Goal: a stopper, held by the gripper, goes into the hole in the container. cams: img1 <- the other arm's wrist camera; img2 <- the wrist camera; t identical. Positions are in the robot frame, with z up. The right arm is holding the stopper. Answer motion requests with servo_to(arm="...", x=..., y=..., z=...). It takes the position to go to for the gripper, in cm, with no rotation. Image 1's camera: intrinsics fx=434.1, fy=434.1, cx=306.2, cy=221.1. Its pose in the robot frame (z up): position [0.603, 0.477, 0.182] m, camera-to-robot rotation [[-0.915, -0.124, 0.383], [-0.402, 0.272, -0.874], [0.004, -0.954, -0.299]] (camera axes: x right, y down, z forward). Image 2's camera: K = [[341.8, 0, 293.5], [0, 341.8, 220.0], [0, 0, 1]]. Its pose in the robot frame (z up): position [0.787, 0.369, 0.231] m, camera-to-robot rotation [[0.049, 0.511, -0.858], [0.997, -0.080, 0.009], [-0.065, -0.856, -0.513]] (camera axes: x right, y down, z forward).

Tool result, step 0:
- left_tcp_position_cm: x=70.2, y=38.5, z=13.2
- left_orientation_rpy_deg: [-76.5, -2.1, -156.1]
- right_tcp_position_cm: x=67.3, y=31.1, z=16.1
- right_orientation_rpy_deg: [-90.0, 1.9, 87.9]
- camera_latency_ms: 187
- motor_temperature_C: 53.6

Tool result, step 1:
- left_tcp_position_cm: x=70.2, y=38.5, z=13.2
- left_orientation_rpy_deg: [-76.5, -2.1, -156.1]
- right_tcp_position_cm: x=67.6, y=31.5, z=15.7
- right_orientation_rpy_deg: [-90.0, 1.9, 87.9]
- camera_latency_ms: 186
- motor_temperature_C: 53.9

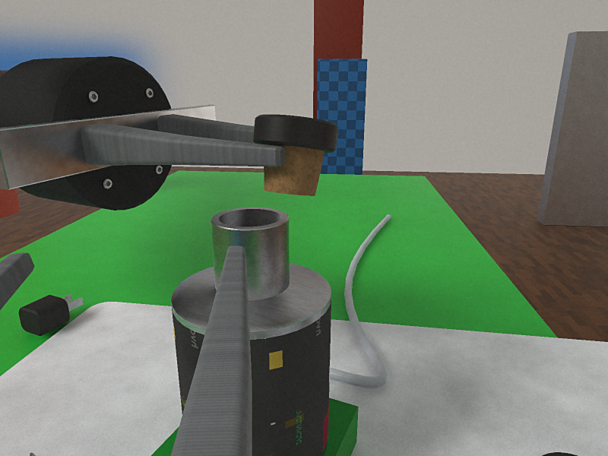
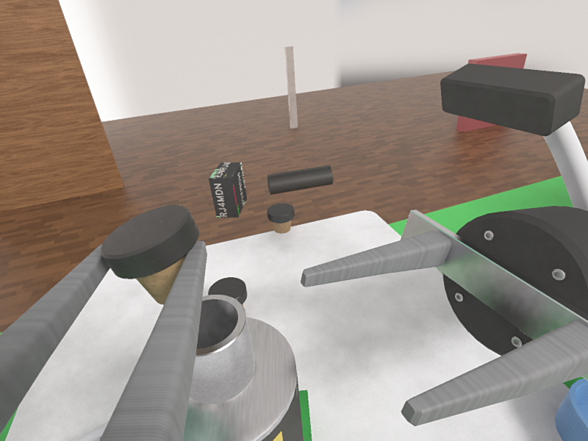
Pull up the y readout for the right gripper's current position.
31.5 cm
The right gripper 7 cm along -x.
servo_to(arm="right", x=60.6, y=31.5, z=15.7)
